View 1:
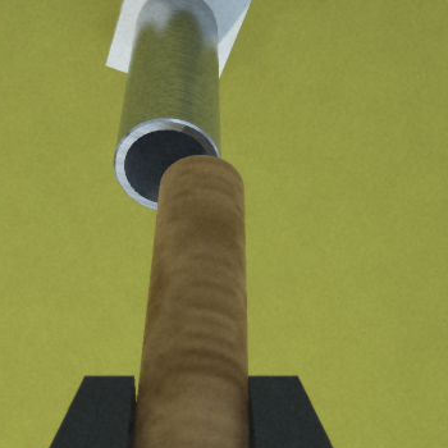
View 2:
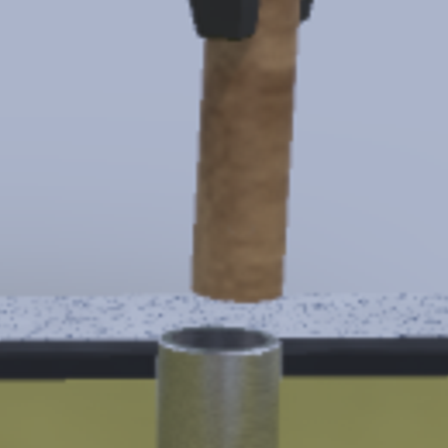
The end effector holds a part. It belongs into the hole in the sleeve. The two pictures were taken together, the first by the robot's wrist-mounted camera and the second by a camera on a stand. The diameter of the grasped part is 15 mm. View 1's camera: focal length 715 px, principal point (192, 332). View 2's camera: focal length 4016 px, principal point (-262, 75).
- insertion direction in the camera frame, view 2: [0.00, 0.99, 0.16]
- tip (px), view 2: (236, 291)
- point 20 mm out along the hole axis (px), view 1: (162, 237)
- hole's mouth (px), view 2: (219, 338)
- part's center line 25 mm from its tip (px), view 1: (197, 292)
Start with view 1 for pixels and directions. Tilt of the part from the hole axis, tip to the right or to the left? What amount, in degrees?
right, 1 degree
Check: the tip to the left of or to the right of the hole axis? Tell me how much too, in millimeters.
right, 6.3 mm
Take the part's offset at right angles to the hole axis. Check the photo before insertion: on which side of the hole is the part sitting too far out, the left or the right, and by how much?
The right, 6.3 mm
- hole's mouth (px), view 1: (167, 168)
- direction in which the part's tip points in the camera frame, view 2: [-0.03, 0.98, 0.20]
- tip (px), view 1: (201, 190)
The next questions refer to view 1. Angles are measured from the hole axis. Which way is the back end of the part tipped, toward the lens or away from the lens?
Away from the lens
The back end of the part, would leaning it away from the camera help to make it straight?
No
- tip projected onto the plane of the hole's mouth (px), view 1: (202, 169)
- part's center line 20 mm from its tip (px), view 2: (243, 170)
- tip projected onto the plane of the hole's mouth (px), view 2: (235, 331)
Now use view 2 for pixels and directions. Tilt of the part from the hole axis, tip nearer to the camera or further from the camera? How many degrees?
further, 2 degrees
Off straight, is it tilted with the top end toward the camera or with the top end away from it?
Top toward
